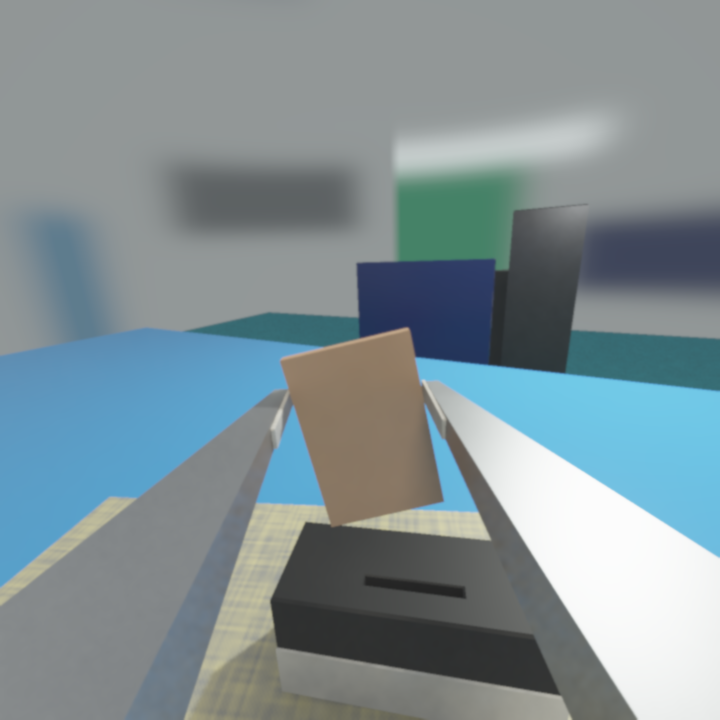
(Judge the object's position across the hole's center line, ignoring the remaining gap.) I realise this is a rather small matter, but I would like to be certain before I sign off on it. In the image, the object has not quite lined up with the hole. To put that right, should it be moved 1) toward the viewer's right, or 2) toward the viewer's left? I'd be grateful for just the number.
1
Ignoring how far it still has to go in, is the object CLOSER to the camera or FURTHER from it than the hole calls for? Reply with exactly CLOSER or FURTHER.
CLOSER
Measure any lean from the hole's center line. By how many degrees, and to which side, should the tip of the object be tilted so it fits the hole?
11.1° to the left
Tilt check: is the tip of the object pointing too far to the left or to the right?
right
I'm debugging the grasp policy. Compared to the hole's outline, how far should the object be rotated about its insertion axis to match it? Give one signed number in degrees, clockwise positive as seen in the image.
12.1°
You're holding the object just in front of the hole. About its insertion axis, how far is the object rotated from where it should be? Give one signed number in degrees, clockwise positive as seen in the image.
-12.1°
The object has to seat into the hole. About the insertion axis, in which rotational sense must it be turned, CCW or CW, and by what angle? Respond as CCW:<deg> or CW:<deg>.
CW:12.1
